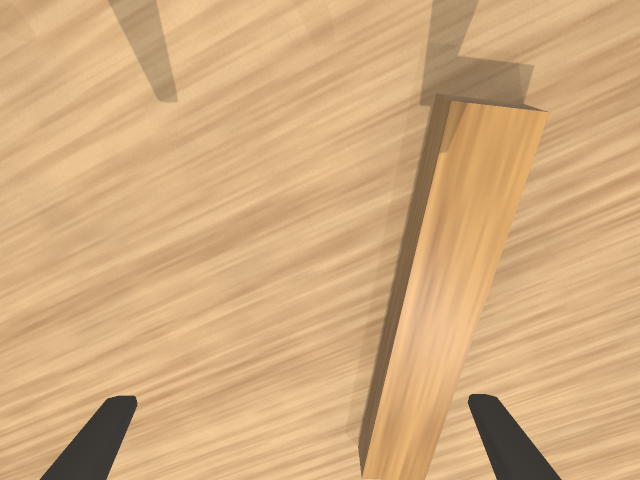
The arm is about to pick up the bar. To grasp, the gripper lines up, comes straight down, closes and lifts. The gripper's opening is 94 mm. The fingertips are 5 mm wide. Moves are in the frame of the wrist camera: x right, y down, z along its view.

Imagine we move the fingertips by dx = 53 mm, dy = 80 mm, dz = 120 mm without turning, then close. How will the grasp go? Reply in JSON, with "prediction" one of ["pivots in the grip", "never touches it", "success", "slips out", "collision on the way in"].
{"prediction": "never touches it"}
